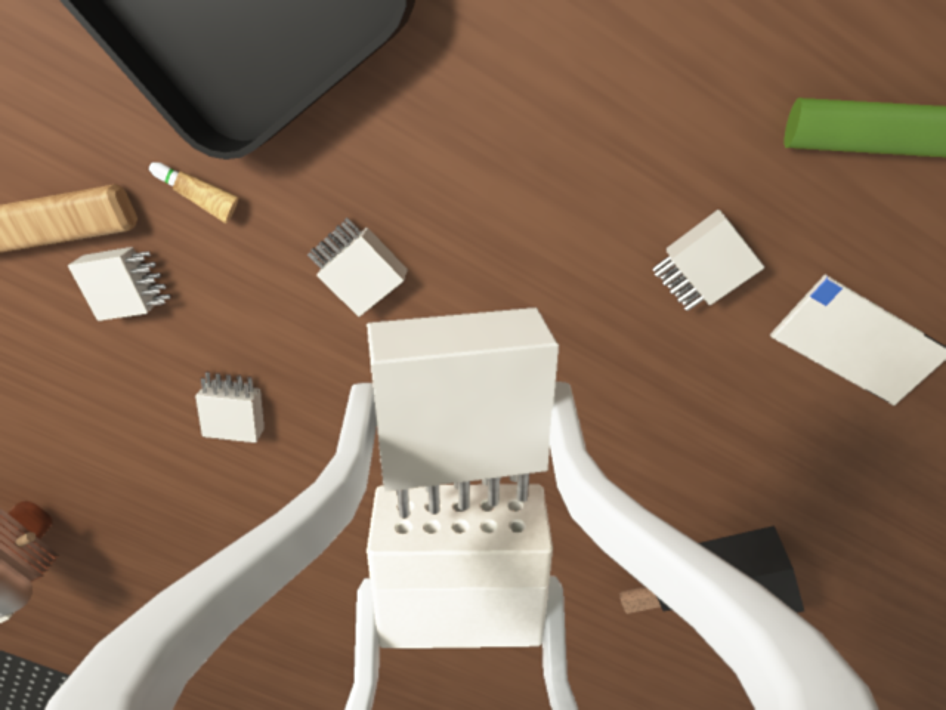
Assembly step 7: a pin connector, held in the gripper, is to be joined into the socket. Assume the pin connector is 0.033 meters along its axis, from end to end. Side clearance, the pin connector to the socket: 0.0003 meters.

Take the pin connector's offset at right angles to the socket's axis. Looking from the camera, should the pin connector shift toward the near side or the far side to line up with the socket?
Far side
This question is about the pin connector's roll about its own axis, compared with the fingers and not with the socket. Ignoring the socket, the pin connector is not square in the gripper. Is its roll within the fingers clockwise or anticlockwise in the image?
Anticlockwise
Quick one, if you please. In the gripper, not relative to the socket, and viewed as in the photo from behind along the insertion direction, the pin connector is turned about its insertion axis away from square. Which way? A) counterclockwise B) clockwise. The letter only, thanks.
A
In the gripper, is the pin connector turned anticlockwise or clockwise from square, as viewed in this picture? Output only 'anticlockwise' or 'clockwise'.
anticlockwise
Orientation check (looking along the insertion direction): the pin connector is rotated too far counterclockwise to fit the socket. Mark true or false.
True
